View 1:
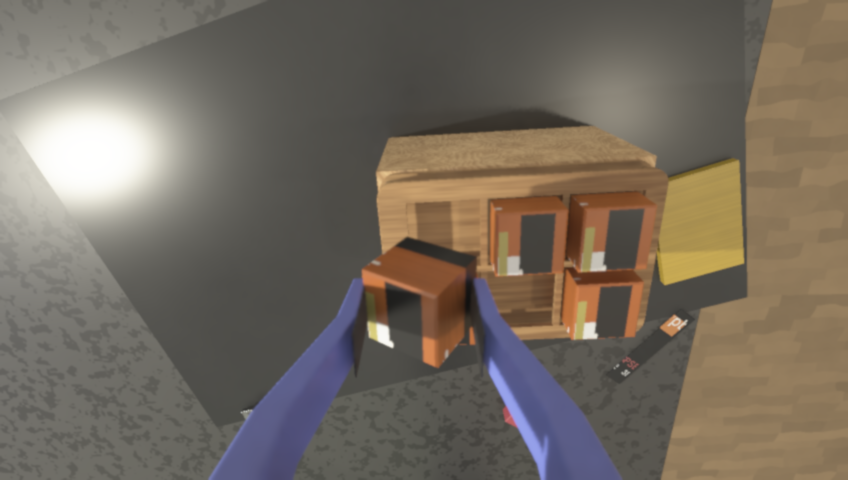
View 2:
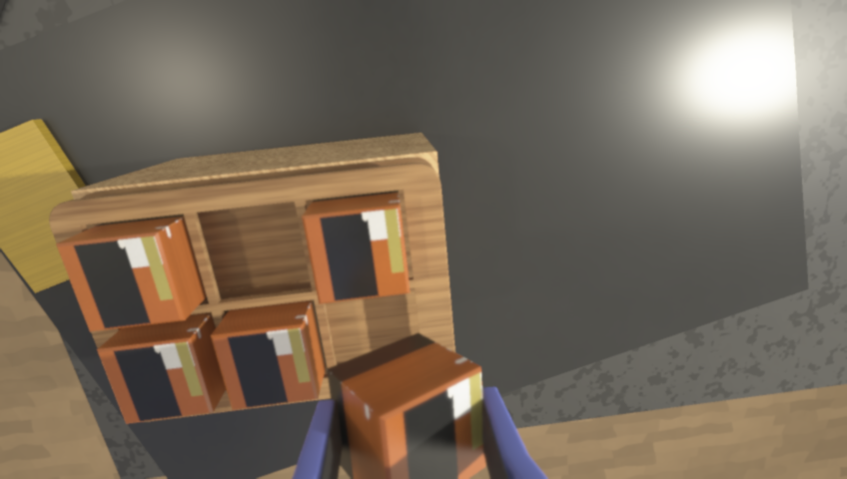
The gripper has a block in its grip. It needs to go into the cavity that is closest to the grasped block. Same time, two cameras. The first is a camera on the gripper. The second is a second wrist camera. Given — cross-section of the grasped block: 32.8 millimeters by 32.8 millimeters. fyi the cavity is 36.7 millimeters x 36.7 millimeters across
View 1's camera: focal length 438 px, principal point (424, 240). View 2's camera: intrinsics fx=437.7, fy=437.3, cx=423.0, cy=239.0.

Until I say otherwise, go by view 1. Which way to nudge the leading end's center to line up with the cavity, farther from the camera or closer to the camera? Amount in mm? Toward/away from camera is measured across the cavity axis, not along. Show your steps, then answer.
View 1: leading end at (441, 278), cavity at (444, 235)
View 2: leading end at (379, 394), cavity at (374, 333)
Let g be the gap along the axis, d the offset away from view 1's camera, and s the offset to the right in view 1
s ≈ -3.0 mm
In view 1 it looks 18.0 mm out along the axis: 0.4 g + 0.92 d + 0.02 s = 18.0
In view 2 it looks 19.1 mm out along the axis: 0.51 g - 0.84 d + 0.2 s = 19.1
Solving: g = 41.3 mm, d = 1.7 mm
Answer: closer, 1.7 mm

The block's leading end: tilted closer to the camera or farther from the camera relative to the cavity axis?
closer

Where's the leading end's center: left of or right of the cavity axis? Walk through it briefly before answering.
Leading end at (441, 278), cavity at (444, 235)
Gap along the axis ≈ 41.3 mm
Pushed straight in, it lands at (438, 238)
Its miss has a component of 6.0 px left
Scale that way ≈ 1.98 px/mm
Offset = 6.0 / 1.98 = 3.0 mm
Answer: left

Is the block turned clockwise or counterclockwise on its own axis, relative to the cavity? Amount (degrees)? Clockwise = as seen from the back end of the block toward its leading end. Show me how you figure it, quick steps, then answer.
Across its leading end, its midline runs from (411, 268) to (474, 289)
Matched to the cavity, that would run from (411, 270) to (474, 287)
So it's rolled about 3° clockwise
Answer: clockwise, 3 deg
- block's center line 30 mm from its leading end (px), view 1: (400, 317)
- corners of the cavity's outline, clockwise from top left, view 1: (405, 203), (480, 199), (481, 265), (410, 269)
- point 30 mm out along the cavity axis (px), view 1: (447, 262)
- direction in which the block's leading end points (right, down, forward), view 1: [0.54, -0.42, 0.73]
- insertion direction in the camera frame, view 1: [0.00, -0.41, 0.91]
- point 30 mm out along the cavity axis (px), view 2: (371, 378)
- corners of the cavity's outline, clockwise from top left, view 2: (322, 298), (414, 287), (423, 365), (337, 376)
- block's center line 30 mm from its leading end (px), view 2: (437, 443)
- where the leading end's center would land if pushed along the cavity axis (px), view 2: (381, 328)

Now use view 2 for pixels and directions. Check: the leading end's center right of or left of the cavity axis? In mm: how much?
right, 2.6 mm
